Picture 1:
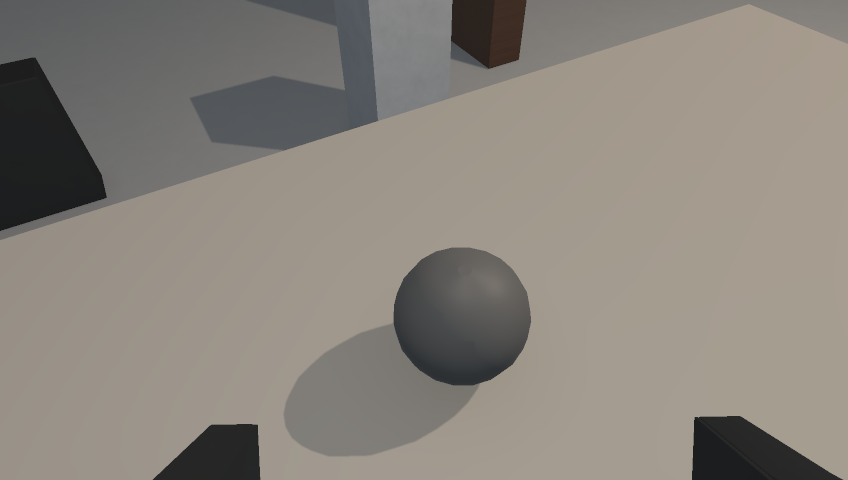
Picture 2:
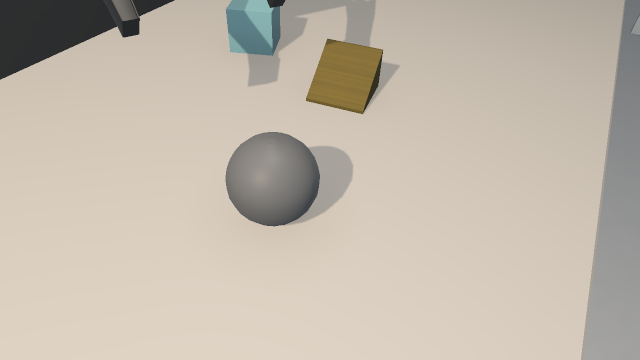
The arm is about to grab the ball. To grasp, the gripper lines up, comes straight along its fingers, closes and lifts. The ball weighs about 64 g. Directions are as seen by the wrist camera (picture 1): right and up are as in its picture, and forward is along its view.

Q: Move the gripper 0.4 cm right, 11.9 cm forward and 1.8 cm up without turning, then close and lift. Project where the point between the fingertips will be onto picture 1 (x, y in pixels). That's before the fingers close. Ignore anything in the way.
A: (459, 308)

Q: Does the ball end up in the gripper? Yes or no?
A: Yes

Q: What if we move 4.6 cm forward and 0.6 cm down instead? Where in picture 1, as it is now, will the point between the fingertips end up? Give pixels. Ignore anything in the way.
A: (461, 421)

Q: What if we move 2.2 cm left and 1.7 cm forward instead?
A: (379, 436)

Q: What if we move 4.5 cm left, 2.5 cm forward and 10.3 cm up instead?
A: (295, 33)

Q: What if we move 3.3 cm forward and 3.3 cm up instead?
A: (464, 295)

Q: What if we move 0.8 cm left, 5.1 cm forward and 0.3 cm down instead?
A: (435, 404)

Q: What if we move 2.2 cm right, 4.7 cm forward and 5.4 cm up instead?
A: (532, 221)
